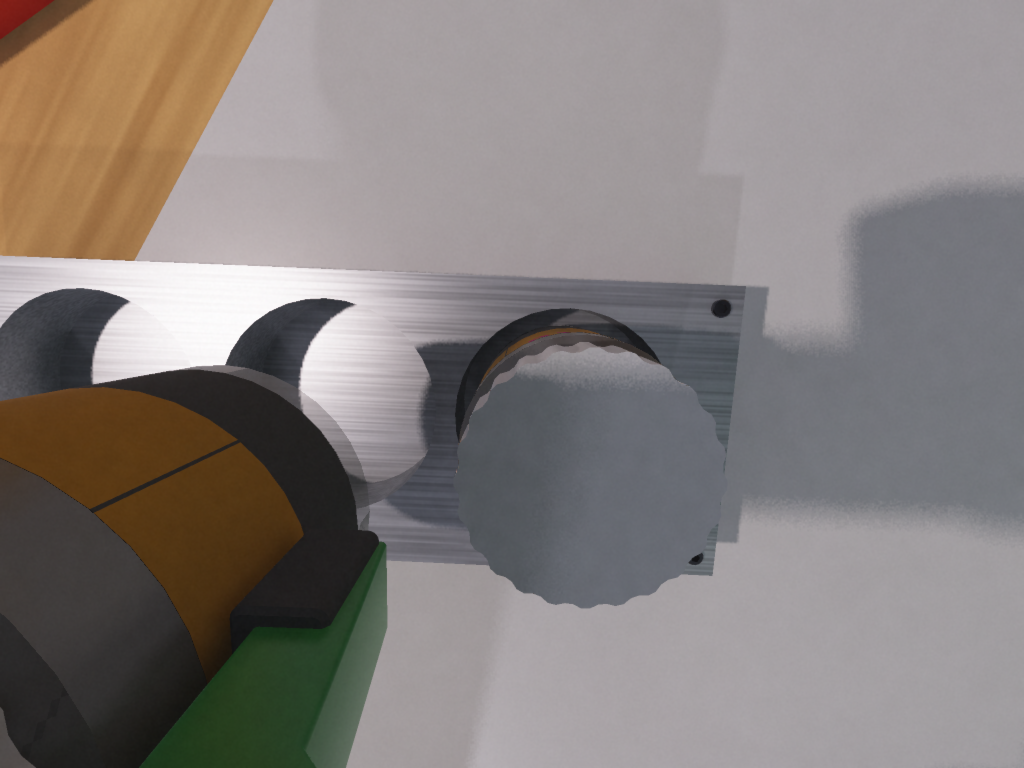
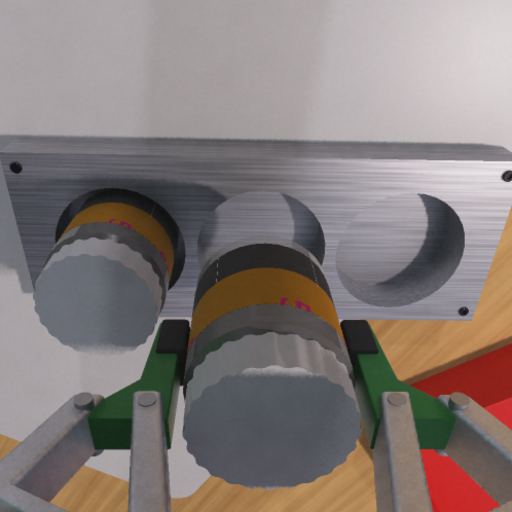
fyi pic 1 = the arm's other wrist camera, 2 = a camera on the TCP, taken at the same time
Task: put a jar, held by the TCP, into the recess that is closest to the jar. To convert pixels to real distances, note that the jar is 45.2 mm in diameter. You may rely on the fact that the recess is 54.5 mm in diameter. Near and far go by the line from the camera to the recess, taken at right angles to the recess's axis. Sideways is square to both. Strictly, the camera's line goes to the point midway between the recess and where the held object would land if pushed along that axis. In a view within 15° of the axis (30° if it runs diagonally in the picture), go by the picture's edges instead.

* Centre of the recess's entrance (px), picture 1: (327, 408)
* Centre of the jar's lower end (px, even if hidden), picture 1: (237, 499)
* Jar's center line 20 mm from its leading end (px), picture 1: (143, 562)
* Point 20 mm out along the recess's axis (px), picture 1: (289, 428)
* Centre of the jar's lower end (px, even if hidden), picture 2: (261, 292)
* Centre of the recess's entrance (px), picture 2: (261, 252)
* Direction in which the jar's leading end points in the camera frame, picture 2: [-0.01, -0.57, 0.82]
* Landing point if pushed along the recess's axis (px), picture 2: (257, 238)
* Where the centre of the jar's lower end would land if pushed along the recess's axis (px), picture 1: (335, 433)
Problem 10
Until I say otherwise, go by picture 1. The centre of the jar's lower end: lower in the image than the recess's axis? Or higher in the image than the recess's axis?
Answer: Lower
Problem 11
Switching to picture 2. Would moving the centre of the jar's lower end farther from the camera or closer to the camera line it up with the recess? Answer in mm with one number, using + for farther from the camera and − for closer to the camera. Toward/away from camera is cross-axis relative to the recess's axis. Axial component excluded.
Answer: 6.4
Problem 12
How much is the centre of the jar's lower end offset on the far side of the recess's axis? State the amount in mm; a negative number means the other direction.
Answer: -6.4
